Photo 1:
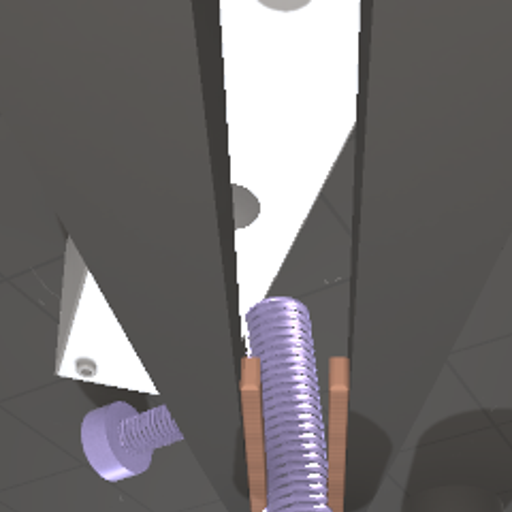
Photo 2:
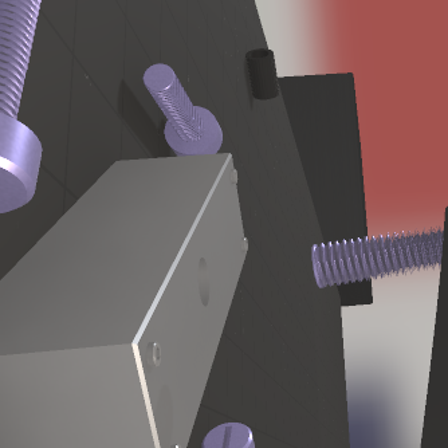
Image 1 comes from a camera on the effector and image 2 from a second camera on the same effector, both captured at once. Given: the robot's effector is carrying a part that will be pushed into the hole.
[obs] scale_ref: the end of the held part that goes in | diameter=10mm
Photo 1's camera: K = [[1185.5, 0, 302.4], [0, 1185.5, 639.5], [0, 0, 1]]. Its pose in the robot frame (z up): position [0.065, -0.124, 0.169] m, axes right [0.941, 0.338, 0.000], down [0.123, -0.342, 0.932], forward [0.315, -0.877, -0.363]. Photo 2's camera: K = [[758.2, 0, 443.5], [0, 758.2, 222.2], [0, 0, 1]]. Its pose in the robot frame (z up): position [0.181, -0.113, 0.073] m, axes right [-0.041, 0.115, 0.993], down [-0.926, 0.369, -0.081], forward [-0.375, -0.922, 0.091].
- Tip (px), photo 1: (276, 315)
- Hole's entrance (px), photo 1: (226, 207)
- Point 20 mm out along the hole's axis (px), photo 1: (223, 308)
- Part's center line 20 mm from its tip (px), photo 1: (289, 430)
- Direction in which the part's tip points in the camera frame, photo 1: [-0.10, -0.93, 0.37]
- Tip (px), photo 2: (316, 266)
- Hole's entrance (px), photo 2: (203, 281)
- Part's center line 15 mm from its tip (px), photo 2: (384, 255)
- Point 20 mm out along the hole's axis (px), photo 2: (292, 274)
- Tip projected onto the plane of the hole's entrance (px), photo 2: (192, 276)
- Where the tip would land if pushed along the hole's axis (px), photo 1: (277, 177)
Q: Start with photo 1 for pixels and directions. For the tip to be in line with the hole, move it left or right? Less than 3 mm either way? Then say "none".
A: Left
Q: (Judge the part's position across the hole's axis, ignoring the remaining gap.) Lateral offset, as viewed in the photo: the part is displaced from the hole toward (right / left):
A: Right
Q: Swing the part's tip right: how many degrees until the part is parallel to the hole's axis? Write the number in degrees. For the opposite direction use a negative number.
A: 5.7
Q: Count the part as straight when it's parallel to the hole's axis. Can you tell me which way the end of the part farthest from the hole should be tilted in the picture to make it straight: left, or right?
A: Left
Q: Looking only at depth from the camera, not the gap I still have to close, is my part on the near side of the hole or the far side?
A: It's on the near side.
